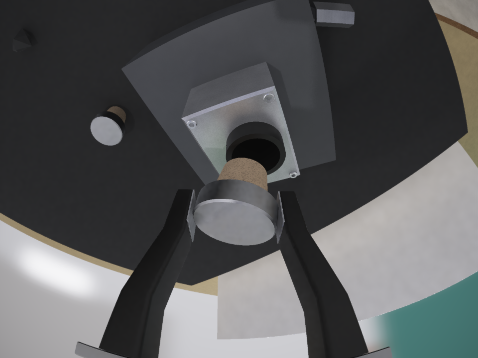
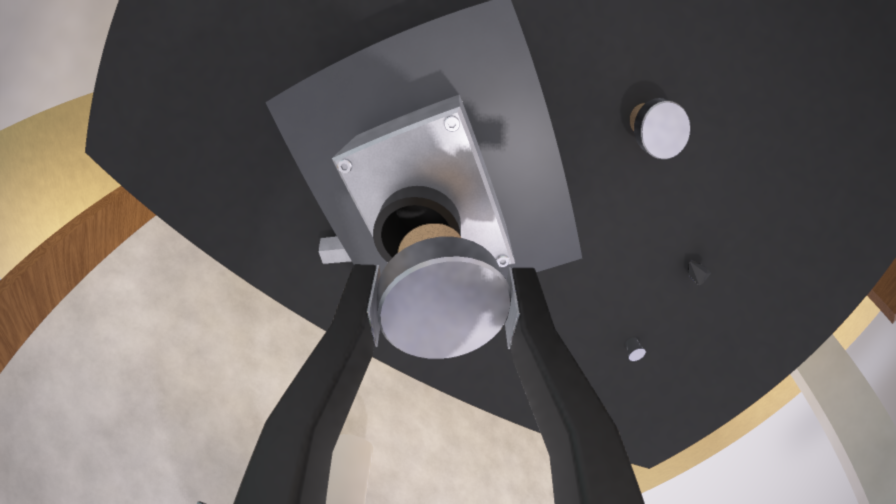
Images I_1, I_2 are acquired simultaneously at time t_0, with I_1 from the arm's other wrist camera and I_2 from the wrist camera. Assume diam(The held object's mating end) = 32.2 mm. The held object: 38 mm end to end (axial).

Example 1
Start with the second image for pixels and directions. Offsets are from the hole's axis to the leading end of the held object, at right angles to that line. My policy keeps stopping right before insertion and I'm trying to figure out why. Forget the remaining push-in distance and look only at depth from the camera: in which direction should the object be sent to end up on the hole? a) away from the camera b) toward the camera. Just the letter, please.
a

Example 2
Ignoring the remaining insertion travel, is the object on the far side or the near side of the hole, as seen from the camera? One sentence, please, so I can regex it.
It is on the near side.

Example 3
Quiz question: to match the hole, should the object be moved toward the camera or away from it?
Away from it

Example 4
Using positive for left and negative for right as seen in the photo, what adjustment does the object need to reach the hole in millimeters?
+7.6 mm

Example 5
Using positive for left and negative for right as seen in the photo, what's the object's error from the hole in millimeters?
-7.6 mm

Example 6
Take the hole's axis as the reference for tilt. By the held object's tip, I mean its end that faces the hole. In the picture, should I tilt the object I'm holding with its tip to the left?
No

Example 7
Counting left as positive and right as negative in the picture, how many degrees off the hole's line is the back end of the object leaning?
-11°
